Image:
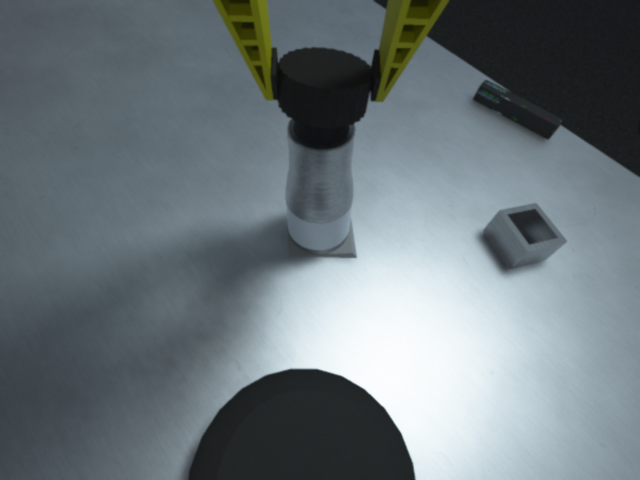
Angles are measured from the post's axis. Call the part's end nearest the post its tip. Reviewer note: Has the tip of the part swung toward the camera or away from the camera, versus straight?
The tip has swung 8° toward the camera.
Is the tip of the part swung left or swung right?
It's swung left.
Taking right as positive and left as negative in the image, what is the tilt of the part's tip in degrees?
-4°
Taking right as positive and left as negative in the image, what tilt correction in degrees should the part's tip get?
4°
